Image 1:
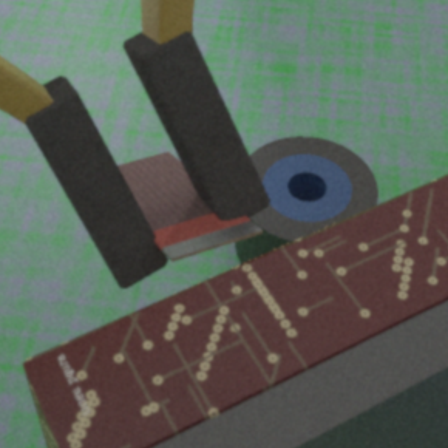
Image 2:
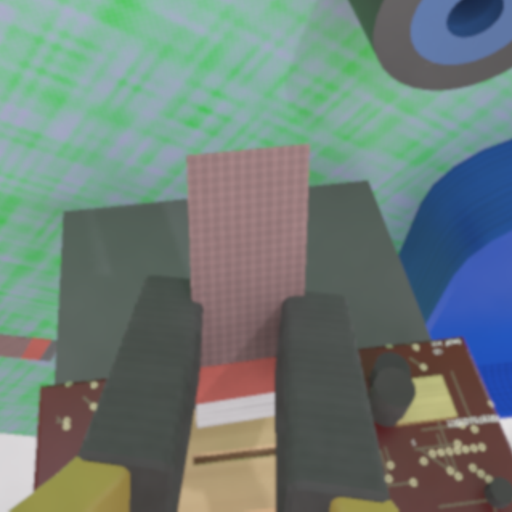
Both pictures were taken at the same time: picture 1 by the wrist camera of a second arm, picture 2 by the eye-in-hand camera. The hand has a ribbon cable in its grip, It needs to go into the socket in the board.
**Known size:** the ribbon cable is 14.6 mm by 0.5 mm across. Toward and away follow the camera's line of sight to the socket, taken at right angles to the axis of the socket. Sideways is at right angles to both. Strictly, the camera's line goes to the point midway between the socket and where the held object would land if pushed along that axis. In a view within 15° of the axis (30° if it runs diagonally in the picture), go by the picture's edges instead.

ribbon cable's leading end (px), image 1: (218, 245)
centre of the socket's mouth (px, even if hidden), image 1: (248, 291)
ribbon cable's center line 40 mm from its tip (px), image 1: (132, 162)
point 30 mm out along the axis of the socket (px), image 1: (154, 151)
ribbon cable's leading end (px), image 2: (248, 418)
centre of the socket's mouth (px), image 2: (243, 454)
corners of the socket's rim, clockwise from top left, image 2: (192, 456), (293, 444), (294, 451), (193, 464)
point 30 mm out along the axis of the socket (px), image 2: (252, 371)
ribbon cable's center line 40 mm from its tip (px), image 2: (248, 150)
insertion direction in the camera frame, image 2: [0.03, 0.70, 0.72]
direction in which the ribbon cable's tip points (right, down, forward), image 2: [0.03, 0.94, 0.34]
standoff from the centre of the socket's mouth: 10.0 mm
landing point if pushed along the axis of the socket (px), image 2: (246, 441)
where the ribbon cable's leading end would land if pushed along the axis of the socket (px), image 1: (252, 296)

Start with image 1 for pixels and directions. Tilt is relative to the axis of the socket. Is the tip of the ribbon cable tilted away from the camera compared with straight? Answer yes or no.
no

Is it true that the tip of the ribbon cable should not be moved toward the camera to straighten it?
Yes

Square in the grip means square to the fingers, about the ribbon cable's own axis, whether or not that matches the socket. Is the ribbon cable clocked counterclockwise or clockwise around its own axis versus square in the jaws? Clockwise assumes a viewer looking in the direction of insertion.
counterclockwise

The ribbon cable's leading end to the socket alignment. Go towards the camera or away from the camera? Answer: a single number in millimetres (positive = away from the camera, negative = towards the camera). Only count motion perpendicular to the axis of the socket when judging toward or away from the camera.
-1.8

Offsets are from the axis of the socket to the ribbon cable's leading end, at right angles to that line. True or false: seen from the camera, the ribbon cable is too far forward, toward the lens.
False

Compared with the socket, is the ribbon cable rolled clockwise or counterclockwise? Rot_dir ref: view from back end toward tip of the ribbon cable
counterclockwise

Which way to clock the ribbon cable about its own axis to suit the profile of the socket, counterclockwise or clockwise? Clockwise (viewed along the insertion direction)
clockwise

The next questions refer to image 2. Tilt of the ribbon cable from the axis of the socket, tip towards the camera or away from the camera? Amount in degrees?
towards, 25.3 degrees
